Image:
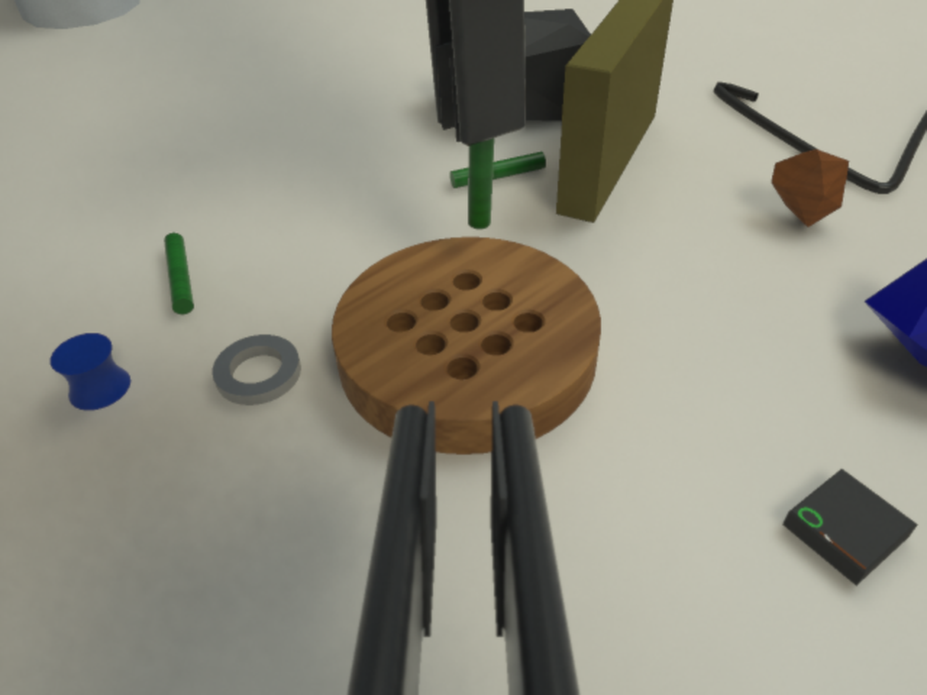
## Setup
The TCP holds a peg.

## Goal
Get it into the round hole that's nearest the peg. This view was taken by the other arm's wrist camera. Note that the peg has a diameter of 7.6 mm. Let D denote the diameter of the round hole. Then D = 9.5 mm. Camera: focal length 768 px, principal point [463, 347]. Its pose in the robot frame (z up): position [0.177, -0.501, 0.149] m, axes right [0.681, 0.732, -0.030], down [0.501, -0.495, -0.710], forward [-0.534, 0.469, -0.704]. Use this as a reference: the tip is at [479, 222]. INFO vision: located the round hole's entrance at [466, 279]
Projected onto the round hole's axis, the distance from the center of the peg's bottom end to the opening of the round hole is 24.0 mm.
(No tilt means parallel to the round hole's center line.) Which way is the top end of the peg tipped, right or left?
It's tipped right.
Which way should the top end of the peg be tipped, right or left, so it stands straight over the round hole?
It should be tipped left.
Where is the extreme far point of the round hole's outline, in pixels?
[466, 271]
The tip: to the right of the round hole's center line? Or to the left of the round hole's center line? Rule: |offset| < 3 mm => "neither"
Right
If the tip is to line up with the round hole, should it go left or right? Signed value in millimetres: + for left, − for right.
4.8
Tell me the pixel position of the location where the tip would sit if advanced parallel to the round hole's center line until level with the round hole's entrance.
[480, 279]
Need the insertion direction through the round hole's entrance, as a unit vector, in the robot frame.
[0.00, 0.00, -1.00]
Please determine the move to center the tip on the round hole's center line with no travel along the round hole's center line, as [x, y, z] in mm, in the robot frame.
[-3.2, -3.6, 0.0]
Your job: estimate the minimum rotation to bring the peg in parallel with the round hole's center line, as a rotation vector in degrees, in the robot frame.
[1, -3, 0]
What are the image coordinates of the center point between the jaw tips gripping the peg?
[481, 126]
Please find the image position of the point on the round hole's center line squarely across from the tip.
[464, 222]
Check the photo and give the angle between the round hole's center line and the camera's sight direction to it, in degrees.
50°
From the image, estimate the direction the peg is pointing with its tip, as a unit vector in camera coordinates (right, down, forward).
[-0.01, 0.69, 0.72]
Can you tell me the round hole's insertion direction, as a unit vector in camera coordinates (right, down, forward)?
[0.03, 0.71, 0.70]
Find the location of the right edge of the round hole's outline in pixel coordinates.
[480, 279]
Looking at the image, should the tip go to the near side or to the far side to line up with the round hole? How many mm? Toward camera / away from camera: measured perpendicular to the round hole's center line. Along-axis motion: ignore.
Near side, 0.1 mm
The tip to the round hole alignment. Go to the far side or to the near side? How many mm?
Near side, 0.1 mm
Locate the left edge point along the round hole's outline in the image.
[452, 280]
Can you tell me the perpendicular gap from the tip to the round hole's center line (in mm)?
4.8 mm
